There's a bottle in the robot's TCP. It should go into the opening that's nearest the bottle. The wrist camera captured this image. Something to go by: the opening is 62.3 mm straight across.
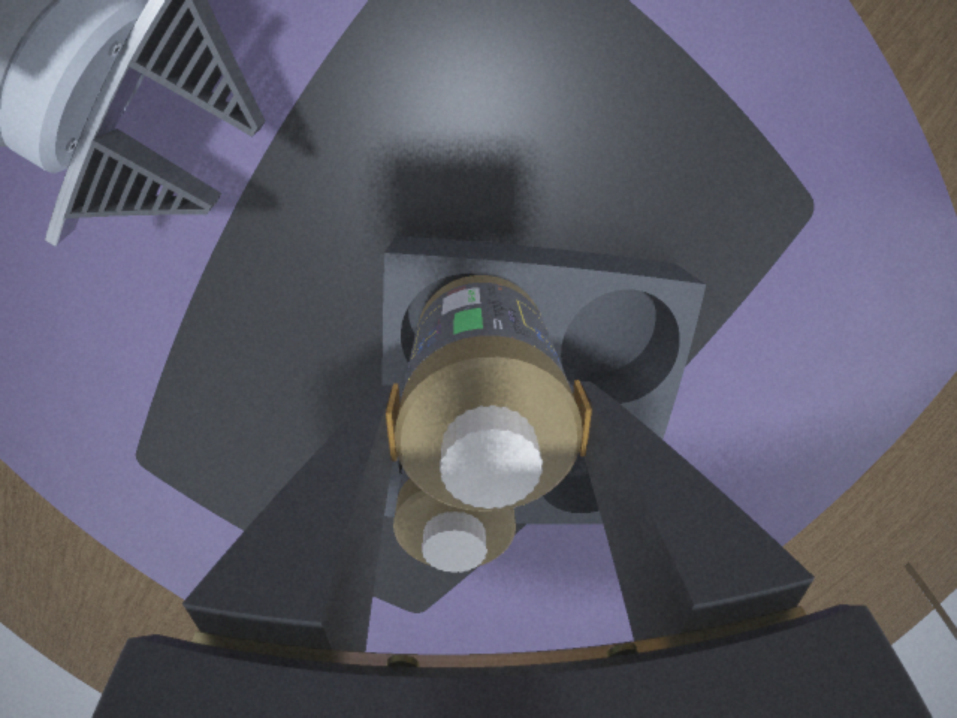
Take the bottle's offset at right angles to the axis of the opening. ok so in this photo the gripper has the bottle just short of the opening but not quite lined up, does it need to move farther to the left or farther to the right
farther to the left
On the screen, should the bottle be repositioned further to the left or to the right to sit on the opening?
It should be repositioned further to the left.
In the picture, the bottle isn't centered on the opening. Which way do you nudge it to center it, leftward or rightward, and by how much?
Leftward, 6 mm
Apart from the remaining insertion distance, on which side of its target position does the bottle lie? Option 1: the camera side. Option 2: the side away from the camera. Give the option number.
1
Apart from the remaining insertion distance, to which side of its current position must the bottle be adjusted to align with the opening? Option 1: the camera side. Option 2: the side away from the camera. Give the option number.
2
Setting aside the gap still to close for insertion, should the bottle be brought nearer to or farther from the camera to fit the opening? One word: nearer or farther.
farther
